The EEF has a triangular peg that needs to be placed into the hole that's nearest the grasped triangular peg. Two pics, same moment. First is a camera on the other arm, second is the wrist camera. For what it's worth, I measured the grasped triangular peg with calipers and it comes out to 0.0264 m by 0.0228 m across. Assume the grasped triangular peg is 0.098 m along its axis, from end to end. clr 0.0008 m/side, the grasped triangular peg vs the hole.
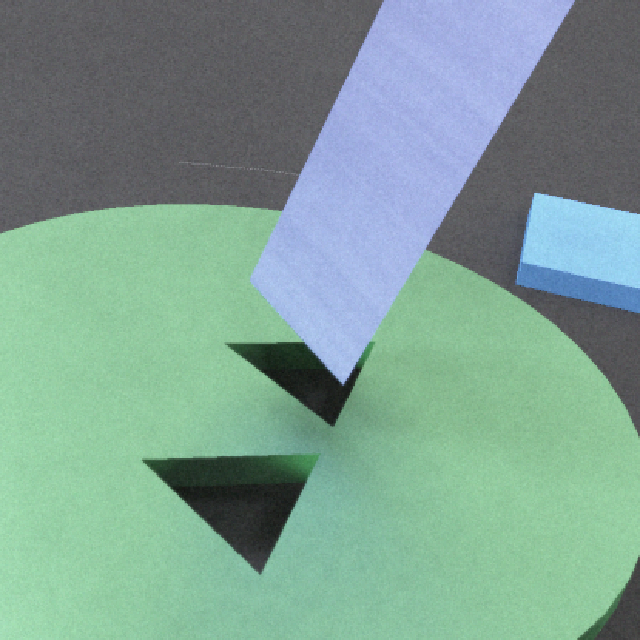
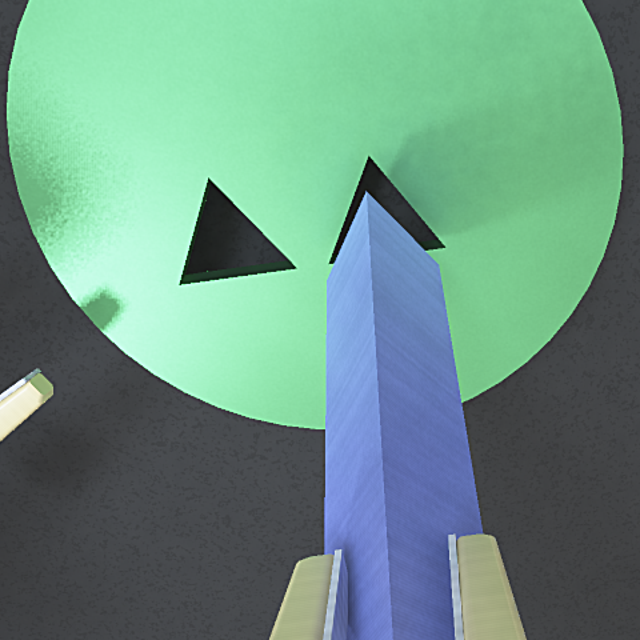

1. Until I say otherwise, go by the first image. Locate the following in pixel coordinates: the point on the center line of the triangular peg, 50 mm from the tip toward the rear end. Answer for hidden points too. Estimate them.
(467, 70)

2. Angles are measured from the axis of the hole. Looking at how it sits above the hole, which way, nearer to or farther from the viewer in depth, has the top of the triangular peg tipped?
Toward the viewer

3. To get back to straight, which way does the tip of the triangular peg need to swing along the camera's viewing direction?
Toward the camera

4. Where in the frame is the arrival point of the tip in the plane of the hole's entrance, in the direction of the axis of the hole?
(315, 373)

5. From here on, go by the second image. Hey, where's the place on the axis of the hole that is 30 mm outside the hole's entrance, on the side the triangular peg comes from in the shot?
(378, 277)

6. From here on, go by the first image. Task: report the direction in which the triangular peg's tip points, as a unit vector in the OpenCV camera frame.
[-0.34, 0.72, 0.60]

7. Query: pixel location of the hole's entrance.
(310, 368)

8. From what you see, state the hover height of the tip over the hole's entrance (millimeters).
9.9 mm

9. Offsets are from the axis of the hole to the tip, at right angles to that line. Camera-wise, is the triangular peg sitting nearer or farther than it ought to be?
nearer

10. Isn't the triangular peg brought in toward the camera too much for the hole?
Yes

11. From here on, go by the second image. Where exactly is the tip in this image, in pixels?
(377, 245)

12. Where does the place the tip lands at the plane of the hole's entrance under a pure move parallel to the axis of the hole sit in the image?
(378, 229)

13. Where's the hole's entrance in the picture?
(381, 224)

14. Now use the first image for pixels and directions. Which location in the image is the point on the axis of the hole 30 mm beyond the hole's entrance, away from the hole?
(336, 219)

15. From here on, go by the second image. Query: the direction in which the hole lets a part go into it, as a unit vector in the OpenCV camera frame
[-0.09, -0.48, 0.87]

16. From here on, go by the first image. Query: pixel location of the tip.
(323, 327)
